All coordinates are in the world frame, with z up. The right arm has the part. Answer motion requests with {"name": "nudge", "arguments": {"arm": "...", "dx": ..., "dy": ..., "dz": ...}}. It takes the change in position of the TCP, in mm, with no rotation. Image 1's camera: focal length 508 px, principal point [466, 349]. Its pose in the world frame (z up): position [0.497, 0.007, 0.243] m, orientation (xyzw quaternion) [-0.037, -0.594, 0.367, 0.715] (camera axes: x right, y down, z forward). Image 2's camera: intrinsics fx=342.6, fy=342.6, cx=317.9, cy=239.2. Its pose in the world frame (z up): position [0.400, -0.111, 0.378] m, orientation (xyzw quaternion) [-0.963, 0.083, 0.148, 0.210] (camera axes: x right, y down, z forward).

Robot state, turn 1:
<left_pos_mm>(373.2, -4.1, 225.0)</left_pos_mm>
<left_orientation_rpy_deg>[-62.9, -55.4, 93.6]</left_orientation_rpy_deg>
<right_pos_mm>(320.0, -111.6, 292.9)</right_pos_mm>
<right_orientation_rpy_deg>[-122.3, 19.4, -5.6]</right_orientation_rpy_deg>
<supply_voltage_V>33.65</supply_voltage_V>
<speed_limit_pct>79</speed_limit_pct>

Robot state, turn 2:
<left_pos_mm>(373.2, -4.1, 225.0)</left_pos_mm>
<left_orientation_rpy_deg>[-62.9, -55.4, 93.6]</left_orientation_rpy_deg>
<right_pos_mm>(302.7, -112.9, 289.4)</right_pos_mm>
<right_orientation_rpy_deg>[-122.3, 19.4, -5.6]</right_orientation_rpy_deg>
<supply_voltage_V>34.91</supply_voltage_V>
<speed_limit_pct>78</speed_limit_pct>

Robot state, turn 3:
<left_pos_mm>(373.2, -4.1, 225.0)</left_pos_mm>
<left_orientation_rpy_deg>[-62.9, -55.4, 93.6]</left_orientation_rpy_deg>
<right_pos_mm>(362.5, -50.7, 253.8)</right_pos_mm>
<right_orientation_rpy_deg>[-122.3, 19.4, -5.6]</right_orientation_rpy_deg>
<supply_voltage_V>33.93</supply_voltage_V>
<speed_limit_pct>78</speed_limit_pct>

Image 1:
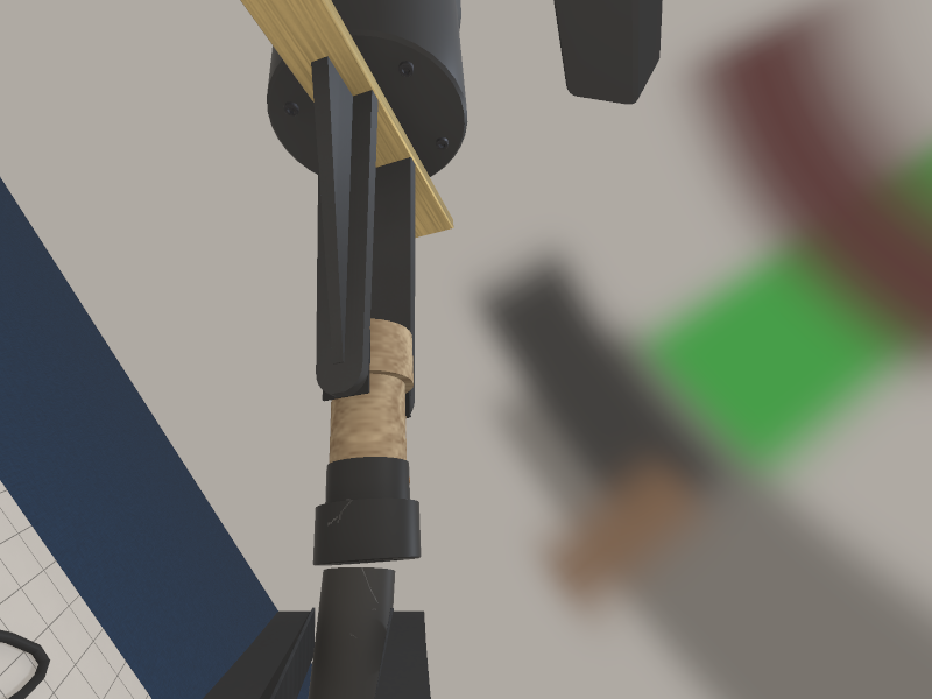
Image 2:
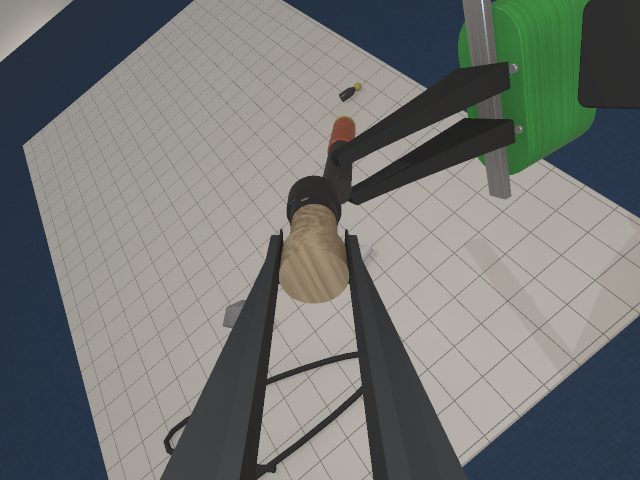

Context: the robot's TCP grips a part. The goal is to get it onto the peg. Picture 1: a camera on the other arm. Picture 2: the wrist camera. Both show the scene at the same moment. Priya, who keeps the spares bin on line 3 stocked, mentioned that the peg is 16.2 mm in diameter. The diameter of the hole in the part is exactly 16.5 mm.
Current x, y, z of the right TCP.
(362.5, -50.7, 253.8)
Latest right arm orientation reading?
[-122.3, 19.4, -5.6]
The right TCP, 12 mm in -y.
{"name": "nudge", "arguments": {"arm": "right", "dx": 0.0, "dy": -12.0, "dz": 0.0}}
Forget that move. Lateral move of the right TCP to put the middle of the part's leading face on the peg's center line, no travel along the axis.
{"name": "nudge", "arguments": {"arm": "right", "dx": 11.4, "dy": 0.0, "dz": 0.0}}
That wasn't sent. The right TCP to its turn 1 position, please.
{"name": "nudge", "arguments": {"arm": "right", "dx": -42.5, "dy": -60.9, "dz": 39.1}}
